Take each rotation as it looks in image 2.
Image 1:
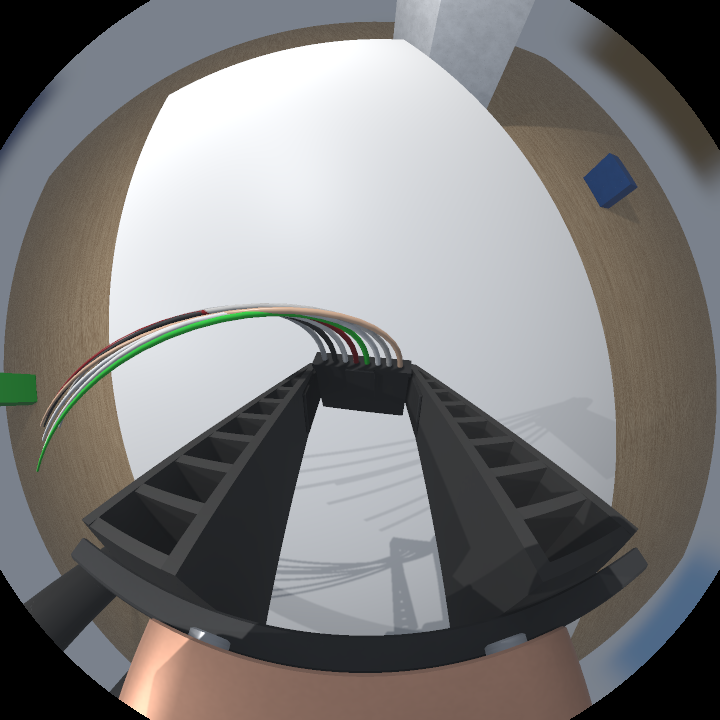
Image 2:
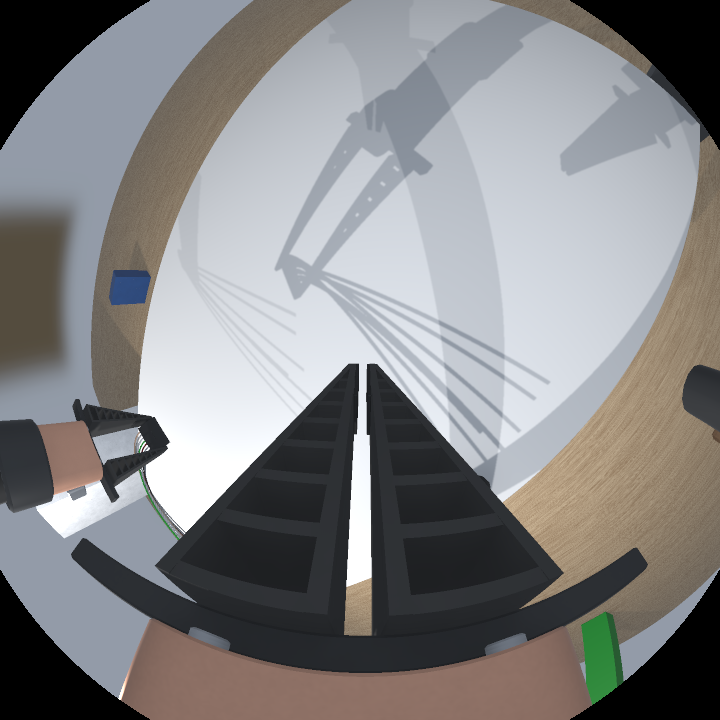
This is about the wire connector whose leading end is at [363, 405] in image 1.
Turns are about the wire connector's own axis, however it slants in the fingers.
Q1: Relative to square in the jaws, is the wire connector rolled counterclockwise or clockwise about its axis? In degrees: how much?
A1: 9° counterclockwise
